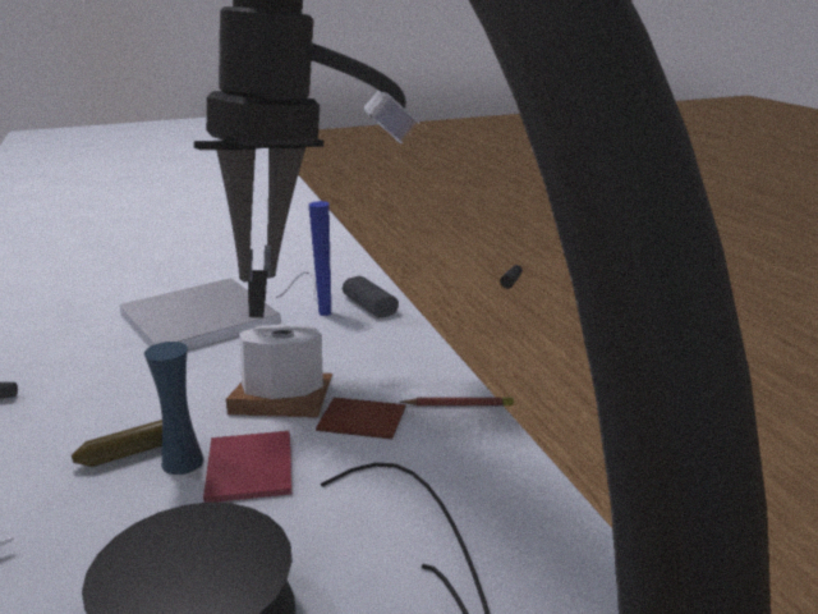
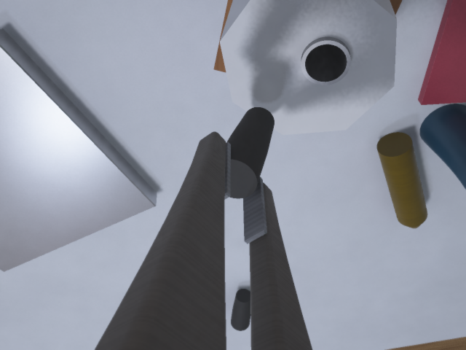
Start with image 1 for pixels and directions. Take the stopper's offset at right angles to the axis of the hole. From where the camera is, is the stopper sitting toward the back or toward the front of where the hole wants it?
back
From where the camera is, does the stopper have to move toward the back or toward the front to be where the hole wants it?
front
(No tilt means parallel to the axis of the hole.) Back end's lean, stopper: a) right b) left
a
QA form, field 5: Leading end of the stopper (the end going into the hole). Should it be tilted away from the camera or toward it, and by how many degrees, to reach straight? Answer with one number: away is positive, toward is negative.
8.1°
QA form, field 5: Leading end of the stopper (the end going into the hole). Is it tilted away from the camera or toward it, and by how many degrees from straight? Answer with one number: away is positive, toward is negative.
-8.1°
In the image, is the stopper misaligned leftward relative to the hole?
Yes
